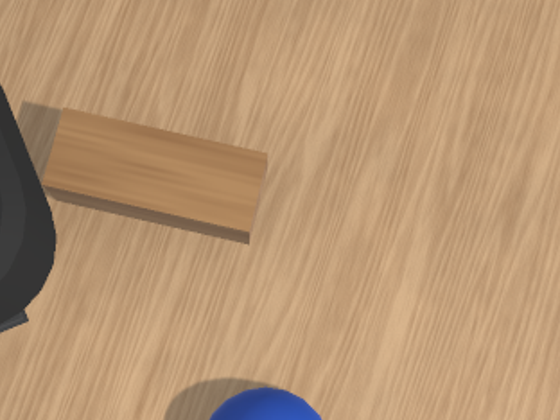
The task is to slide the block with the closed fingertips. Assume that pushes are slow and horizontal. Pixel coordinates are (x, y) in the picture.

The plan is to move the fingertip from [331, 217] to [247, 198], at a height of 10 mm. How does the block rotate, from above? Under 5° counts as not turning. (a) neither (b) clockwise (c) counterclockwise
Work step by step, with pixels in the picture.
In the picture, it goes mostly left.
The center of mass is at [159, 177].
The push's line passes through the center of mass.
Pushing left, through the center of mass, slides it with almost no turn.
Answer: a
